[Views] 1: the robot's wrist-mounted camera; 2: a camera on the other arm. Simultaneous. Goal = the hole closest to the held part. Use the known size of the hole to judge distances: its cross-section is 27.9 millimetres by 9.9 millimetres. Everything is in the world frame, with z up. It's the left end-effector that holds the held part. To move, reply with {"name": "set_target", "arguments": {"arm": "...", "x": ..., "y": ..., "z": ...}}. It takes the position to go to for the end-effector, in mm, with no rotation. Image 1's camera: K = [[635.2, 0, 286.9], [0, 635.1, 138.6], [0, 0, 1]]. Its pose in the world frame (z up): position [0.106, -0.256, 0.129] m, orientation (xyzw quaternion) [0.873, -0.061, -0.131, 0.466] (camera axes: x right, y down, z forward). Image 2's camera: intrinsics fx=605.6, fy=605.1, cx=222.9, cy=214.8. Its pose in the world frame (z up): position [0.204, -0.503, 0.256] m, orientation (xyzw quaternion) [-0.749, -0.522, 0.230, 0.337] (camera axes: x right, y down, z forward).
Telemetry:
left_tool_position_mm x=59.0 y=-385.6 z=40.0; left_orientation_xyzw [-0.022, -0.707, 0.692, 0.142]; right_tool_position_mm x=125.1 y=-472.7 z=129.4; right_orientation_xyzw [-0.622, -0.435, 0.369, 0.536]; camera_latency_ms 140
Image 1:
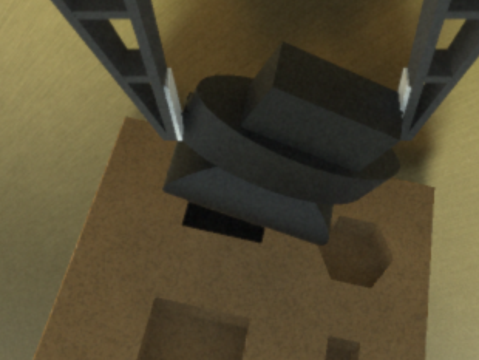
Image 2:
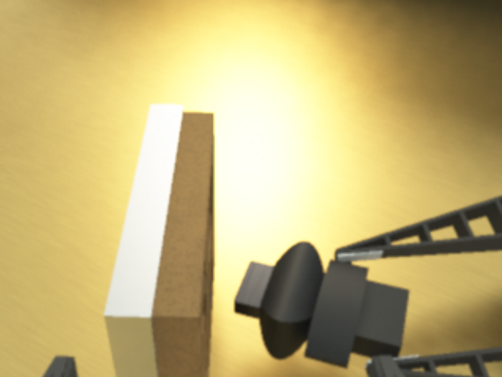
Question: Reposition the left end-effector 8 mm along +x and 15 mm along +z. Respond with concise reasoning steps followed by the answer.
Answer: Now at x=59.0 y=-385.6 z=40.0
Move by x=8.0 y=0.0 z=15.0
x: 59.0 + 8.0 = 67.0
y: -385.6 + 0.0 = -385.6
z: 40.0 + 15.0 = 55.0
=> {"name": "set_target", "arguments": {"arm": "left", "x": 67.0, "y": -385.6, "z": 55.0}}
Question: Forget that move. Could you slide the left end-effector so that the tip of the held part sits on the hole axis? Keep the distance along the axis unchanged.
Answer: {"name": "set_target", "arguments": {"arm": "left", "x": 59.0, "y": -385.6, "z": 40.4}}
